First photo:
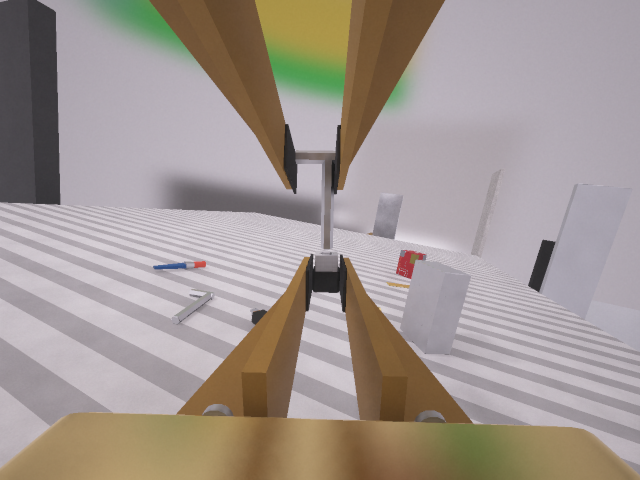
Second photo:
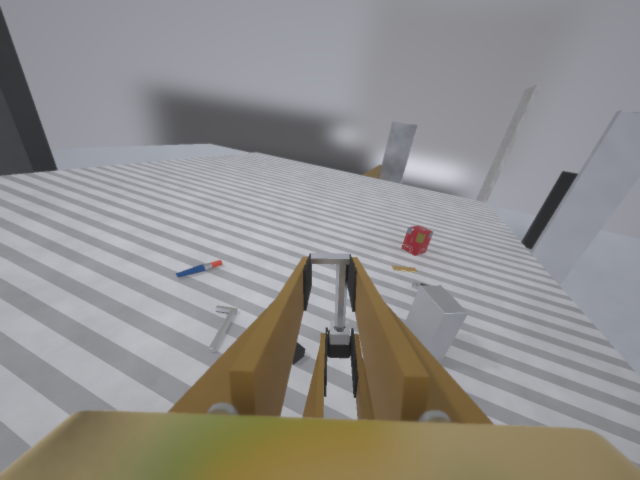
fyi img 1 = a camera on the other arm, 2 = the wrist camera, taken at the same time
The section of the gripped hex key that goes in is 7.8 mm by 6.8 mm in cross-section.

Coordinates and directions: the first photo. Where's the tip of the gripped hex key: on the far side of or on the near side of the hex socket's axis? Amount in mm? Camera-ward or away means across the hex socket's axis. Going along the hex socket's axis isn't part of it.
0.0 mm

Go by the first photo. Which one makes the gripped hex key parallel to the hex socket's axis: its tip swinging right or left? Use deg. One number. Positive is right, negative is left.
0.0

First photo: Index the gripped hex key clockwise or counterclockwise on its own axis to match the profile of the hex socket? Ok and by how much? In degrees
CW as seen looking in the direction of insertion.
Hard to tell from this view: probably between 13.0 degrees clockwise and 16.0 degrees counterclockwise. I'd look again from closer, or from another side.
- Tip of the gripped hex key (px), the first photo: (326, 248)
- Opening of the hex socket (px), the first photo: (326, 253)
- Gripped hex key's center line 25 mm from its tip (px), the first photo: (327, 209)
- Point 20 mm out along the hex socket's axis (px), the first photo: (327, 222)
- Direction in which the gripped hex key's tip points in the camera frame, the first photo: [-0.02, 0.98, 0.19]
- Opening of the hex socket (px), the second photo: (339, 327)
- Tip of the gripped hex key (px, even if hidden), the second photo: (339, 324)
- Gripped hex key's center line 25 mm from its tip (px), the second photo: (340, 297)
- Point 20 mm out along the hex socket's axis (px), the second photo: (340, 306)
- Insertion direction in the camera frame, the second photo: [0.00, 0.88, 0.48]
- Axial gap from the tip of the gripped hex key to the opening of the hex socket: 3.1 mm
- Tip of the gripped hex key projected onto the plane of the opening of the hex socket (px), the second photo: (339, 327)
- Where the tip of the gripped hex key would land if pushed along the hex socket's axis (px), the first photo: (326, 253)
